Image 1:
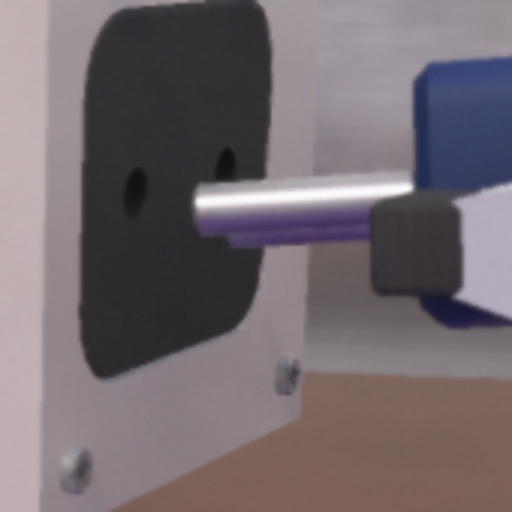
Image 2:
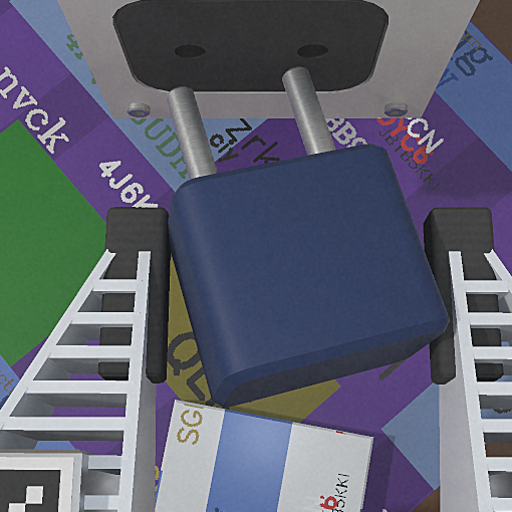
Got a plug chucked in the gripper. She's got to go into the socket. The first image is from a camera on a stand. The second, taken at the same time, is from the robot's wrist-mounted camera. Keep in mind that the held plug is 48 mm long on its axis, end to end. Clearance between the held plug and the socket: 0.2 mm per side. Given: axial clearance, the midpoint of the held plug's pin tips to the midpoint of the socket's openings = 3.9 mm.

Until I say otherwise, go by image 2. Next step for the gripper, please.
Swing the plug's tail end 16.4 degrees left and 6.5 degrees to the far side, pivoting on its tip. Roll it 10.7 degrees counterclockwise, as seen from its tail end. Move the plug 2.1 mm right and 2.6 mm to the near side. Then guide it straight in.

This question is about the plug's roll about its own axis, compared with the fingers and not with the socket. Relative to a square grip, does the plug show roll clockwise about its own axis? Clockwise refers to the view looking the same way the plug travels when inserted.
Yes

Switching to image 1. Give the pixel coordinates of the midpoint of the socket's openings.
[182, 183]

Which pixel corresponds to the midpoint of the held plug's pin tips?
[211, 218]

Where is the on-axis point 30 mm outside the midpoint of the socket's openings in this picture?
[507, 208]

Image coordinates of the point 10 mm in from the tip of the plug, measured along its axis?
[324, 211]

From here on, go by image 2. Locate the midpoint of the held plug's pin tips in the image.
[237, 82]

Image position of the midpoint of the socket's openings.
[251, 51]

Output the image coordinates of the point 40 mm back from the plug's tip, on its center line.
[313, 320]

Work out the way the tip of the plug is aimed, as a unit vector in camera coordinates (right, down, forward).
[-0.28, -0.92, 0.28]

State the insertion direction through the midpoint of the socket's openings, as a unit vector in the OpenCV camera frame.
[0.00, -0.98, 0.18]

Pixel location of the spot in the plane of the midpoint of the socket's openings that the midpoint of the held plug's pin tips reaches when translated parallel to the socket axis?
[237, 59]

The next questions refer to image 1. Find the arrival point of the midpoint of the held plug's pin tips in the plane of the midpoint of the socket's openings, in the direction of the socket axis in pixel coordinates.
[171, 215]

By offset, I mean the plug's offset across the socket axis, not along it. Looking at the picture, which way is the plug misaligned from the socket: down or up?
Down

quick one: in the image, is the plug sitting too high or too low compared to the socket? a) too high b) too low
b
